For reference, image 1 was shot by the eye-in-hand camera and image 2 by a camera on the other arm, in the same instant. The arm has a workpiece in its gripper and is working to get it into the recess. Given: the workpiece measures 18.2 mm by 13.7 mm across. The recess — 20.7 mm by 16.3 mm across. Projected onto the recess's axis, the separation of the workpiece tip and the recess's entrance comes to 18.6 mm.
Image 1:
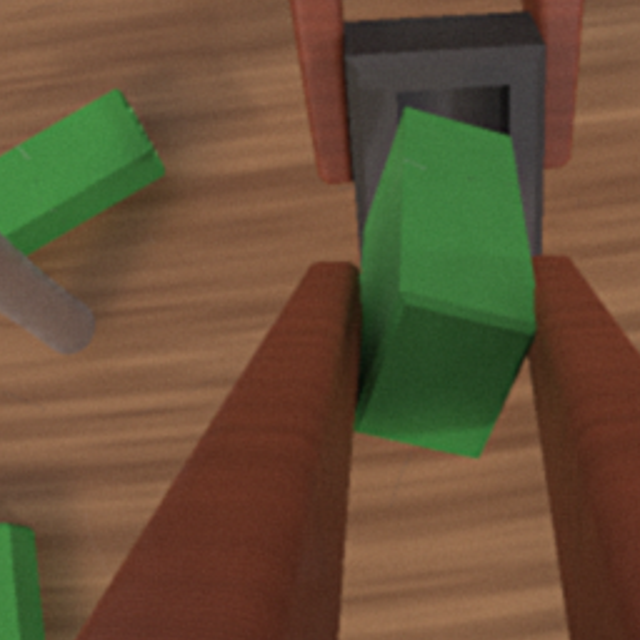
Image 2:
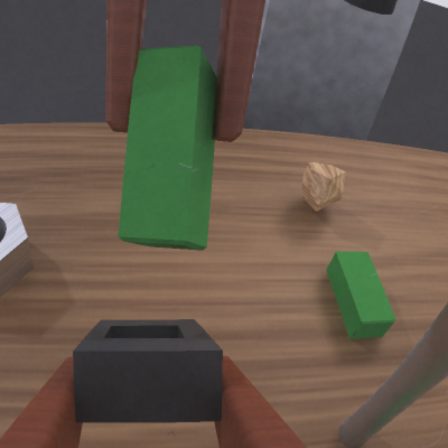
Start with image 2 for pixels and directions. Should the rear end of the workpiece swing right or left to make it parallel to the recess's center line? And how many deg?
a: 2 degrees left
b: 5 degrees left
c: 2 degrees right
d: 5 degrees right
b

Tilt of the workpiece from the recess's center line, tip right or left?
left

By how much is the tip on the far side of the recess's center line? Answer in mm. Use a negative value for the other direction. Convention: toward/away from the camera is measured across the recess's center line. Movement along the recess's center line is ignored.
-6

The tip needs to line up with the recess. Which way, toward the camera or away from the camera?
away

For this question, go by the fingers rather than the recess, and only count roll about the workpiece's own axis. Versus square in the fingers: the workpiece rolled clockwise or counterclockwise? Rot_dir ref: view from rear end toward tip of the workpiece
clockwise

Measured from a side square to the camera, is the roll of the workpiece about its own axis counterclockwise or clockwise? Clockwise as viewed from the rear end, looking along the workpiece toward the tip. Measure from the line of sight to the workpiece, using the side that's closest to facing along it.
clockwise

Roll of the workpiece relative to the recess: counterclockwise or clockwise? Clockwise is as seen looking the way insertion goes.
clockwise

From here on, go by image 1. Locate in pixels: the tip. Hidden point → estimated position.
(436, 179)

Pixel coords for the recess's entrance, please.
(455, 152)

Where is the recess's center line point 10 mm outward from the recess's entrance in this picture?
(463, 185)

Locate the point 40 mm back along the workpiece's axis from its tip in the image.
(441, 379)

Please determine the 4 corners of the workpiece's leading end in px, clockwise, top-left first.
(409, 111), (502, 137), (460, 243), (372, 220)

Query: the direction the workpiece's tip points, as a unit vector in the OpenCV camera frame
[-0.05, -0.43, 0.90]

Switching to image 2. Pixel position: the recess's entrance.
(144, 331)

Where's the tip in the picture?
(165, 246)

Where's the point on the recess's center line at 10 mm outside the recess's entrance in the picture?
(144, 286)

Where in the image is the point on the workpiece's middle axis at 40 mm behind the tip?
(180, 66)

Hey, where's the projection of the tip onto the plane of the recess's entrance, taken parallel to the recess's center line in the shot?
(165, 335)

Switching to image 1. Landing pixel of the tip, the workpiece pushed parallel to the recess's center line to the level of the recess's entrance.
(423, 118)
